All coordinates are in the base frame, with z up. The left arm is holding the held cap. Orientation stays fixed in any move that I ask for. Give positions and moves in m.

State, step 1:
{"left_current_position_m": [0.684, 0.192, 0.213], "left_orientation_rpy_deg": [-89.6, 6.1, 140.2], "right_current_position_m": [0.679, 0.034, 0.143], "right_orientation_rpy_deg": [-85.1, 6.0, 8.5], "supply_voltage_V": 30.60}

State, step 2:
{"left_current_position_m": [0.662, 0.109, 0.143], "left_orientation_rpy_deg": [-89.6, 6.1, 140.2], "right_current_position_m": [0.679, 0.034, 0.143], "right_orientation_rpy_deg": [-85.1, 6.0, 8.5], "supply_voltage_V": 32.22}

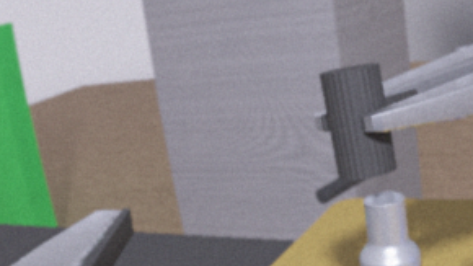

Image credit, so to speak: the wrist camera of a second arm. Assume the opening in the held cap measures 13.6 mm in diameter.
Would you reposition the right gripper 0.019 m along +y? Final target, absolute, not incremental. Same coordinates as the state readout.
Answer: [0.679, 0.053, 0.143]
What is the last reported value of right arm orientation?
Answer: [-85.1, 6.0, 8.5]
